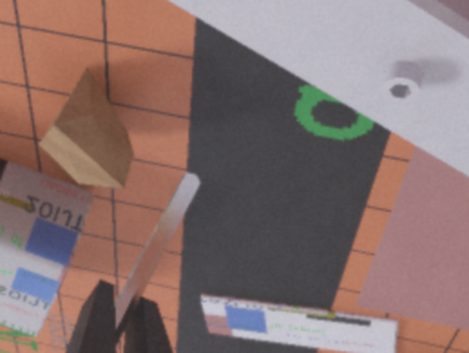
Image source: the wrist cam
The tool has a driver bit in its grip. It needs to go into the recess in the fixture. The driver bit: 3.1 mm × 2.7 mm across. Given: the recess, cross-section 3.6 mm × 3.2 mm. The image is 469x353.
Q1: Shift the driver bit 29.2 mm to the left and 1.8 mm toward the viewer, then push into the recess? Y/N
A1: No. That move goes the wrong way. Tilt the driver bit's rear end 8° to the right and 8° away from the viewer, pivoting on its tip. Shift the driver bit 29.2 mm to the right and 1.8 mm toward the viewer. Then slide it straight in.

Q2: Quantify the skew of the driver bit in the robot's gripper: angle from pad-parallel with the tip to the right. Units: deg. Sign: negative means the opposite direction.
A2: 14

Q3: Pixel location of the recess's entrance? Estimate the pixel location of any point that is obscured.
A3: [400, 91]

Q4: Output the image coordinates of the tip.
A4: [191, 179]

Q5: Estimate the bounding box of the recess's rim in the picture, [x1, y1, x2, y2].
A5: [389, 83, 411, 98]

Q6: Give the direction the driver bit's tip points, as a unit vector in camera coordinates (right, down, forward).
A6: [0.39, -0.75, 0.54]

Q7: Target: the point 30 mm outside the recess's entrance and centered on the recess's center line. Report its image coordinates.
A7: [373, 242]

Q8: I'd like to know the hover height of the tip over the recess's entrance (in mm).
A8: 24.4 mm

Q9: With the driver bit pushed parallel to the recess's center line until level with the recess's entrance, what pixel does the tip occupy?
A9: [224, 64]
